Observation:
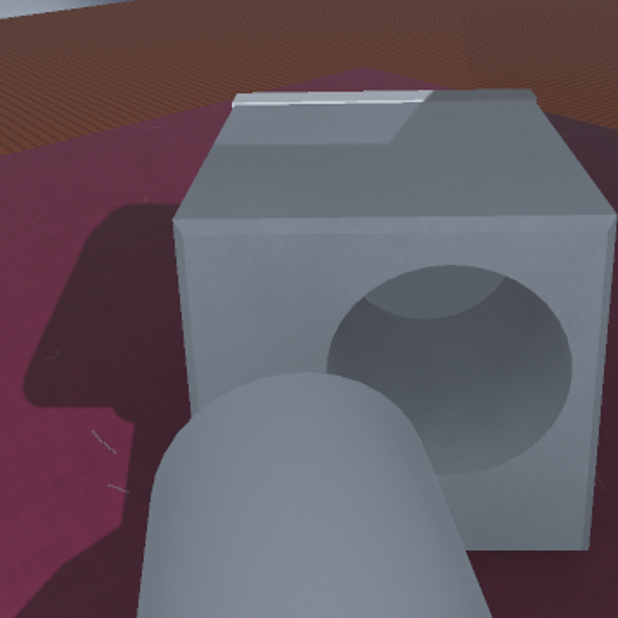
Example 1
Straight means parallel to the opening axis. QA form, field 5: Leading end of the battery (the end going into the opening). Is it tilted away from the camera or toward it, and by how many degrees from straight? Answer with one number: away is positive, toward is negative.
4°
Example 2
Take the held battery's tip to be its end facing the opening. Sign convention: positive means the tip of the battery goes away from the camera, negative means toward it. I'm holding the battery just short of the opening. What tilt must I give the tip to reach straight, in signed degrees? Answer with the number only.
-4
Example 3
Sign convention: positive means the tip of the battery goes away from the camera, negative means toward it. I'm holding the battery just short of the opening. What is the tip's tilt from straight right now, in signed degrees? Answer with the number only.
4
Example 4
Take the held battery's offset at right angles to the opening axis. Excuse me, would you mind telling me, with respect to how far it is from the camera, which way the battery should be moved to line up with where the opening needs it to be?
Nearer the camera
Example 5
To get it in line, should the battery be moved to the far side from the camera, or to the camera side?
To the camera side, 1 mm.
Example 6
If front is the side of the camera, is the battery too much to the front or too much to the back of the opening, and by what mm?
Too much to the back, 1 mm.
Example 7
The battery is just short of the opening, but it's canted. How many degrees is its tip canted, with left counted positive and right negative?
+11°
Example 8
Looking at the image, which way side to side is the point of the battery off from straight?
Left
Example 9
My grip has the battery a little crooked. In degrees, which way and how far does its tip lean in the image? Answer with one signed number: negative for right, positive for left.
11°
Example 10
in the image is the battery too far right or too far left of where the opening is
too far left
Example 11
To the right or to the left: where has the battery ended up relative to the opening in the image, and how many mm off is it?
To the left, 21 mm
